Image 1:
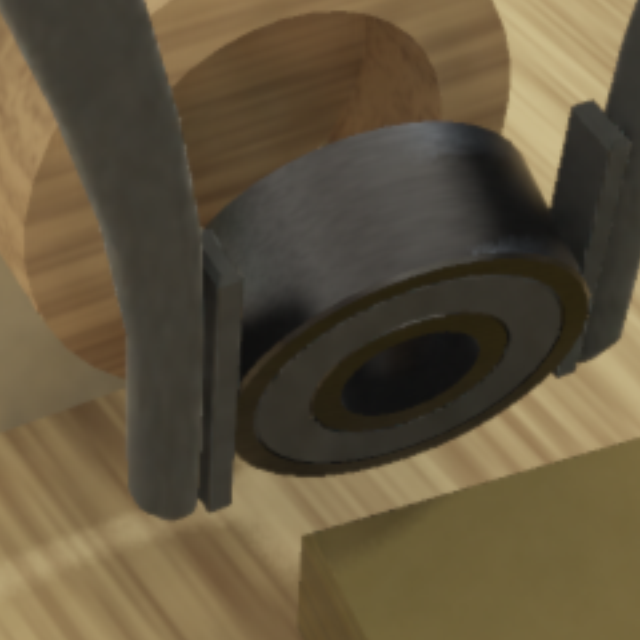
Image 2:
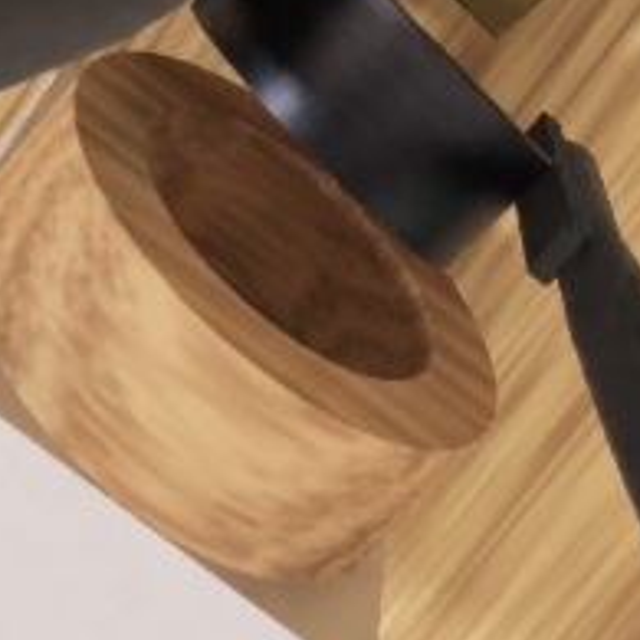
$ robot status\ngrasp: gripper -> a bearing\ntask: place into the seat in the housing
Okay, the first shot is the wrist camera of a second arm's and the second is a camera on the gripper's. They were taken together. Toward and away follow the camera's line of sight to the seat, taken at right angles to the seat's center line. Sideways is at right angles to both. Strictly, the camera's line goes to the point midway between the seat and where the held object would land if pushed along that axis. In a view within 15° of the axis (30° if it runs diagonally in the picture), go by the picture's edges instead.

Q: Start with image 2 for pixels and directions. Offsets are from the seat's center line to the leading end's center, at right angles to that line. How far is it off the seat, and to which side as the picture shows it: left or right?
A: 3.4 mm to the left
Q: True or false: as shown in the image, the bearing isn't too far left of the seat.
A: False
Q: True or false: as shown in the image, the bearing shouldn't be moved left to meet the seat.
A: True
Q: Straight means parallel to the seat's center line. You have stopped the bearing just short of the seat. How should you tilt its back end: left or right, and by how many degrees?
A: Left, 4.4°
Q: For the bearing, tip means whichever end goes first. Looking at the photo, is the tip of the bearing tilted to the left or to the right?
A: To the left.
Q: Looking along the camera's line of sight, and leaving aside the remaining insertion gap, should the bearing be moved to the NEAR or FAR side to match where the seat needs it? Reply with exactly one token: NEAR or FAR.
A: NEAR
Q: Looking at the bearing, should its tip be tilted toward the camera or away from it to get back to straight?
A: away
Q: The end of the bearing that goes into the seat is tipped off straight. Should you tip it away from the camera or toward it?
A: away
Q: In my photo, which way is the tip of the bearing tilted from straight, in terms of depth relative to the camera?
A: Toward the camera
